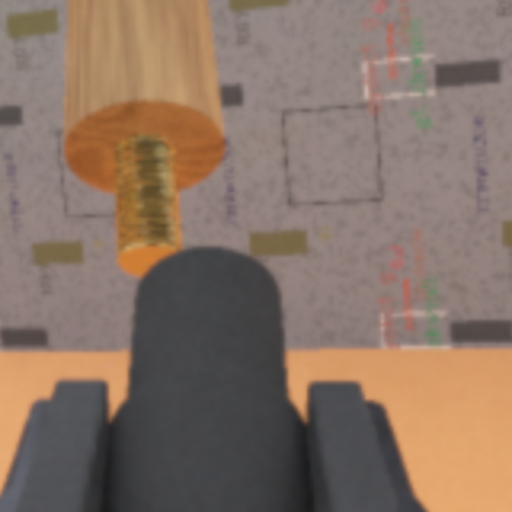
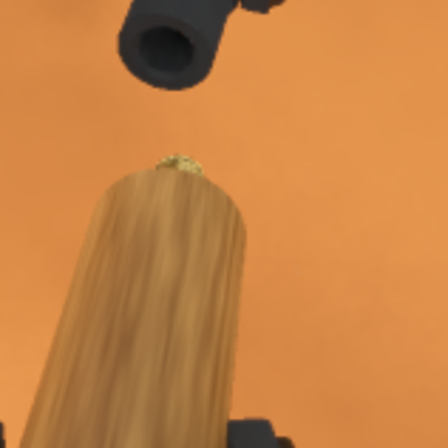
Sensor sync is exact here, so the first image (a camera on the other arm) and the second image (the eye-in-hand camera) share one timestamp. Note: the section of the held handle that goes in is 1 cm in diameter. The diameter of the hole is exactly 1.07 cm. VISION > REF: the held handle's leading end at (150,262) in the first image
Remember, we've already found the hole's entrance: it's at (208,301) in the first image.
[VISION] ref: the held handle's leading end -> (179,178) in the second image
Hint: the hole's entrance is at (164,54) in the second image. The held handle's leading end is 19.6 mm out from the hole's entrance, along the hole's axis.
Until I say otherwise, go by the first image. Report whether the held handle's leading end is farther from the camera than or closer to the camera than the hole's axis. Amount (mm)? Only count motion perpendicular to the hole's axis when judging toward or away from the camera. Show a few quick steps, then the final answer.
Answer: The first image: leading end at (150,262), hole at (208,301)
The second image: leading end at (179,178), hole at (164,54)
Let g be the gap along the axis, d the offset away from the first image's camera, and s the offset to the right in the first image
s ≈ -8.1 mm
In the first image it looks 5.7 mm out along the axis: 0.67 g - 0.74 d - 0.04 s = 5.7
In the second image it looks 19.5 mm out along the axis: 0.67 g + 0.73 d + 0.15 s = 19.5
Solving: g = 19.5 mm, d = 10.4 mm
So: farther, 10.4 mm

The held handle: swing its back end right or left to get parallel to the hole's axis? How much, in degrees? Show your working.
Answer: Leading end at (150,262)
50 mm back along its center line: (138,13)
If it were straight, that would be at (162,90)
The difference has a component of 25.2 px left
At about 5.56 px/mm, that's 25.2 / 5.56 = 4.5 mm
Its back end leans asin(4.5 / 50) = 5° that way, so its leading end points right
So: right, 5°

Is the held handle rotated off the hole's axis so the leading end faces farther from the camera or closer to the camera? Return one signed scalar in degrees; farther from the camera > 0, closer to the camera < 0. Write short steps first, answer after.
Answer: Leading end at (150,262)
50 mm back along its center line: (138,13)
If it were straight, that would be at (162,90)
The difference has a component of 84.1 px closer to the camera
At about 4.98 px/mm, that's 84.1 / 4.98 = 16.9 mm
Its back end leans asin(16.9 / 50) = 20° that way, so its leading end points farther from the camera
So: +20
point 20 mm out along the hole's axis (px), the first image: (208,205)
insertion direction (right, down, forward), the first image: [-0.02, 0.62, -0.79]
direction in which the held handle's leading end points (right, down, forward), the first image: [0.06, 0.85, -0.53]
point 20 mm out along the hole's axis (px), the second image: (137,130)
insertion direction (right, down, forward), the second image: [0.27, -0.79, 0.55]
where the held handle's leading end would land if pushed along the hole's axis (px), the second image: (201,103)
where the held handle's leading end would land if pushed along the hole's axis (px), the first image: (142,357)

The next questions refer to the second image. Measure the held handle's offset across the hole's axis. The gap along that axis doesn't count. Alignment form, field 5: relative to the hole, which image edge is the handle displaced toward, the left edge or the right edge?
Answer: Right edge

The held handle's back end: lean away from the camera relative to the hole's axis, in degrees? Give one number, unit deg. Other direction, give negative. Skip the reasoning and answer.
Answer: -20

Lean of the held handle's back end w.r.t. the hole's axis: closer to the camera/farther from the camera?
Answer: closer
